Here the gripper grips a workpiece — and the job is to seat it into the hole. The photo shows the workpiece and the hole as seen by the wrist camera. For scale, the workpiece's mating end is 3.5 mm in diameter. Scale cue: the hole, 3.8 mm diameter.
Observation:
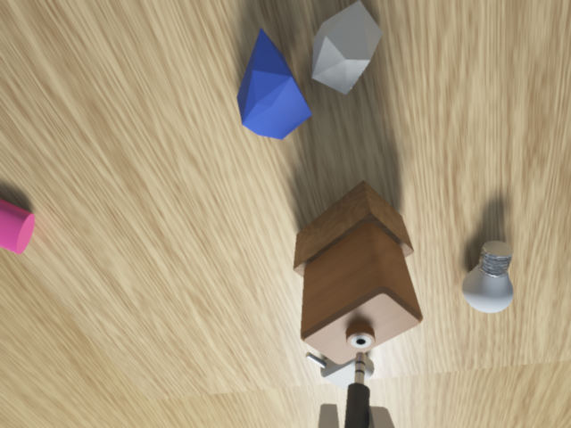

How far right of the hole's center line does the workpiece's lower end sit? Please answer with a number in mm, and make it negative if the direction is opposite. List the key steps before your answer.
Tip at (360, 353), hole at (360, 341)
Gap along the axis ≈ 3.2 mm
Pushed straight in, it lands at (360, 346)
Its miss has a component of 1.3 px left
Scale that way ≈ 2.68 px/mm
Offset = 1.3 / 2.68 = 0.5 mm
Final answer: -0.5

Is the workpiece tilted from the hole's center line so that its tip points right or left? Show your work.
Tip at (360, 353)
20 mm back along its center line: (357, 406)
If it were straight, that would be at (366, 407)
The difference has a component of 8.9 px left
At about 3.11 px/mm, that's 8.9 / 3.11 = 2.9 mm
Its rear end leans asin(2.9 / 20) = 8° that way, so its tip points right
Final answer: right

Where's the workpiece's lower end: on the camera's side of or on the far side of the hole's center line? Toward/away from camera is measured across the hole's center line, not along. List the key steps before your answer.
Tip at (360, 353), hole at (360, 341)
Gap along the axis ≈ 3.2 mm
Pushed straight in, it lands at (360, 346)
Its miss has a component of 4.4 px away from the camera
Scale that way ≈ 1.67 px/mm
Offset = 4.4 / 1.67 = 2.6 mm
Final answer: far side

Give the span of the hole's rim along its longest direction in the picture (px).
10

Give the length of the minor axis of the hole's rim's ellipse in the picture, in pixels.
6

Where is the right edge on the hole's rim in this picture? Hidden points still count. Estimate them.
(366, 341)

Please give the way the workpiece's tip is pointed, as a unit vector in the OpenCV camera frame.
[0.23, -0.55, 0.81]

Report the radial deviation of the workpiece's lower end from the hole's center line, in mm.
2.7
